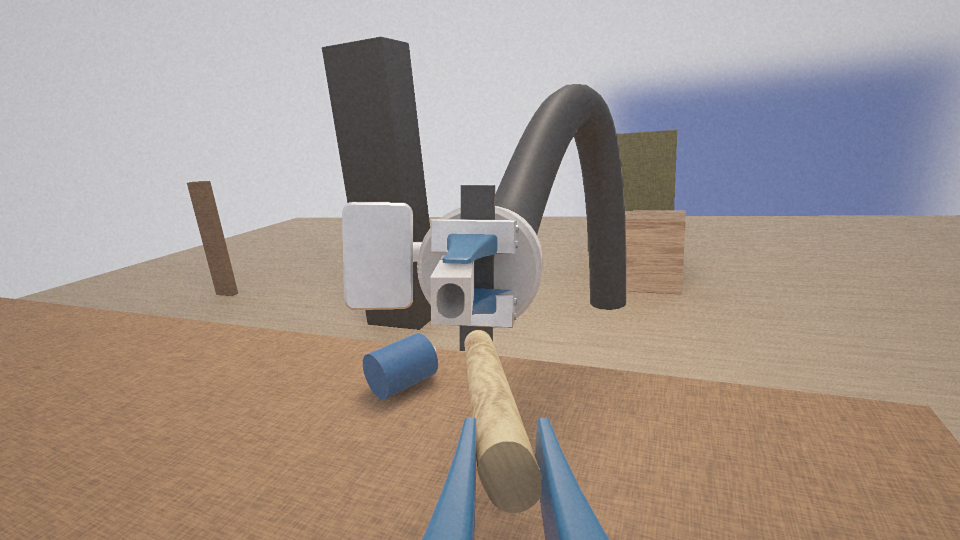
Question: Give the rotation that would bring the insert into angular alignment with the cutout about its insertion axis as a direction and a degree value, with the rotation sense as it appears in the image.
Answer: clockwise 26 deg

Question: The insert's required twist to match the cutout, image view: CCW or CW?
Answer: CW

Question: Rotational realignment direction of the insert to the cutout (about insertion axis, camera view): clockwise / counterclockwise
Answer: clockwise

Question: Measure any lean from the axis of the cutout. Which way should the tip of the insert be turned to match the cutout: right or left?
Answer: Right

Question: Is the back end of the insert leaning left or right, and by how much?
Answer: Right, 3°

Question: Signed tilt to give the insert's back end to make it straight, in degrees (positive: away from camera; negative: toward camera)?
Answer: +6°

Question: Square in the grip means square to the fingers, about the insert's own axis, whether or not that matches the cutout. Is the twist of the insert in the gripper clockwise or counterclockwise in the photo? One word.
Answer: counterclockwise

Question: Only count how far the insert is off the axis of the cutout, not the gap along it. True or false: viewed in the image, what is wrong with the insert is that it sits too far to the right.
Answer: True

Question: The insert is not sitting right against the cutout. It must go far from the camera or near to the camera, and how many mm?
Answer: Near to the camera, by 13 mm.

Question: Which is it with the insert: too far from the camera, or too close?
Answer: Too far from the camera, 13 mm.
